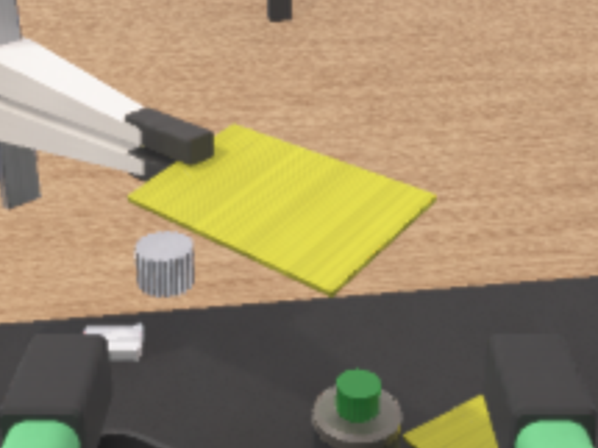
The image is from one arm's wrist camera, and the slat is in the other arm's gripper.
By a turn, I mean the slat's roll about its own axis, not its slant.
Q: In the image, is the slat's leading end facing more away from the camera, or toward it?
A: Toward
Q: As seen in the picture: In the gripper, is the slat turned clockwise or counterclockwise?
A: Counterclockwise
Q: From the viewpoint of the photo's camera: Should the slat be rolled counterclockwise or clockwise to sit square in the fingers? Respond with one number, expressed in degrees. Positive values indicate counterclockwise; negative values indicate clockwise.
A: -11.8
